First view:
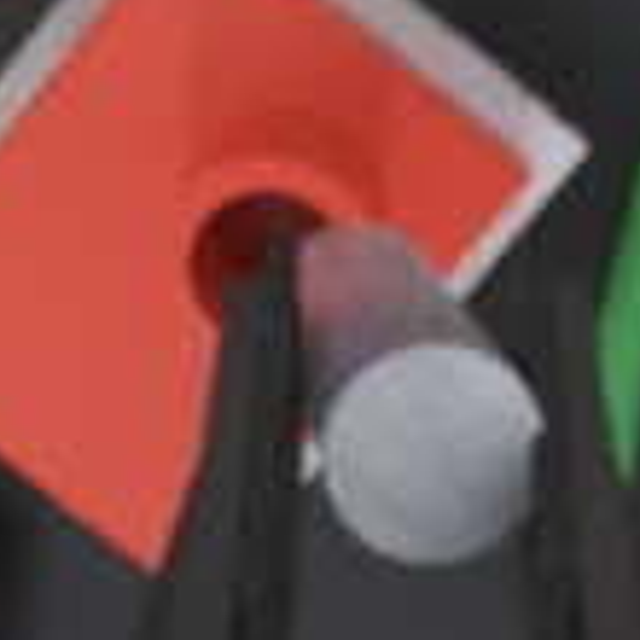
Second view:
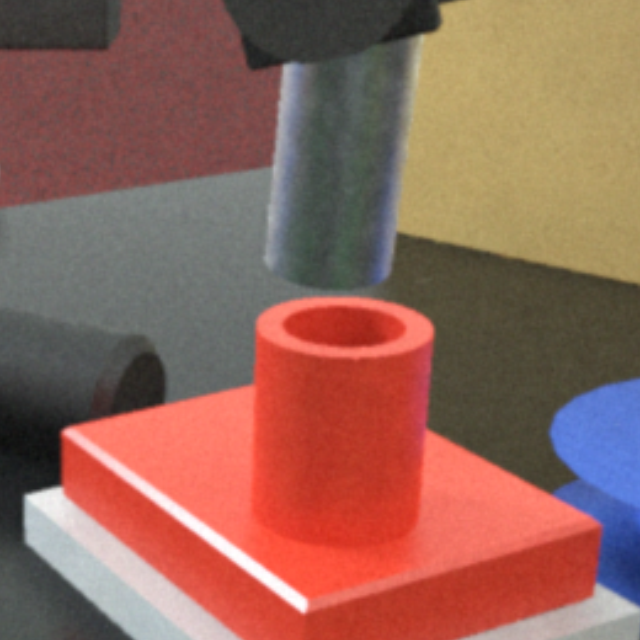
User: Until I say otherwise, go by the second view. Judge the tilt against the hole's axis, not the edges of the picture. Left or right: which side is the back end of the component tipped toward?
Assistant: Right

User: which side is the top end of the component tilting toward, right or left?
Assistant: right

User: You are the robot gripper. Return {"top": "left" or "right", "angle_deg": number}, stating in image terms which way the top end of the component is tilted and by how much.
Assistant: {"top": "right", "angle_deg": 3}

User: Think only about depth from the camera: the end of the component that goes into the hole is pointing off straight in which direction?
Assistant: Away from the camera

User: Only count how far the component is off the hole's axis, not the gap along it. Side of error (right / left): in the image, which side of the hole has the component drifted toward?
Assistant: Left

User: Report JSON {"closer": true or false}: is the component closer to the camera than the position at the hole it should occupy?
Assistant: {"closer": true}

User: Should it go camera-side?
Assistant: No.
